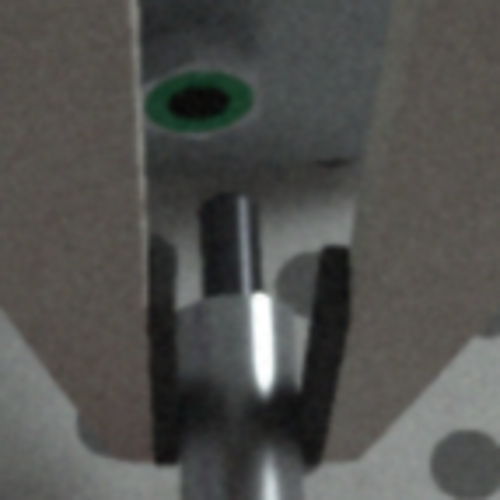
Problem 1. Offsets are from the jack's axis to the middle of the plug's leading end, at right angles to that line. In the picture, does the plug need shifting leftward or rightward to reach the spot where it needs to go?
It needs shifting leftward.
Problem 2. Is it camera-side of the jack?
No.
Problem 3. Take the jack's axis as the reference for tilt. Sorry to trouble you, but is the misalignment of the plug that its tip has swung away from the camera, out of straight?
No
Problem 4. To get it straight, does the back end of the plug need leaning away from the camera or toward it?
Toward the camera
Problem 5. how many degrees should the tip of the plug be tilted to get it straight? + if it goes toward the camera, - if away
-6°
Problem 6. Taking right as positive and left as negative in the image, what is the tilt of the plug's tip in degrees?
3°
